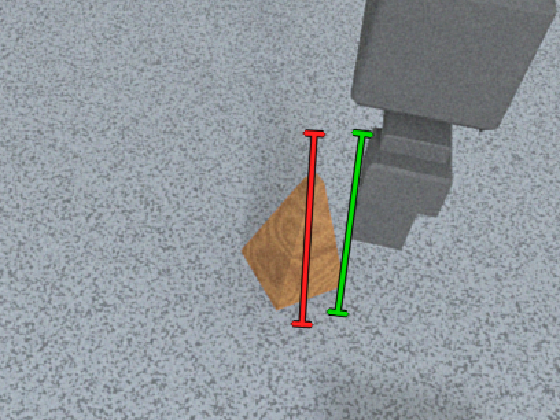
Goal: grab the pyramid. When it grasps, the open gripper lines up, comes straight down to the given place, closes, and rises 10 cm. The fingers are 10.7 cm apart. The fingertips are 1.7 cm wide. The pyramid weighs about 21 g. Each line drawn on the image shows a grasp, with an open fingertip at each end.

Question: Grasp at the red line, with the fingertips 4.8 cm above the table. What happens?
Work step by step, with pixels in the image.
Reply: Open fingertips: [302, 324] and [314, 133]
Way in: clear.
The fingers overlap it by 1.6 cm from their tips.
Width at the pads: 1.7 cm
Once gripped, the pads press on it about 20° from head-on.
Weight: about 21 g
Center of mass: [297, 244], 0.0 cm horizontally from the middle of where it's gripped
The pads can hold that.
Answer: It's held firmly, and lifts cleanly.
